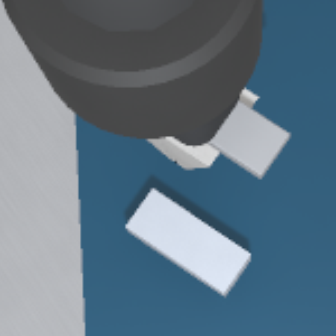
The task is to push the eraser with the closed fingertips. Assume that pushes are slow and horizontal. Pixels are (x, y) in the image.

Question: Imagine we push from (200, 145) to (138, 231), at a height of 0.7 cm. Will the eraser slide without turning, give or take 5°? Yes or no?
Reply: No
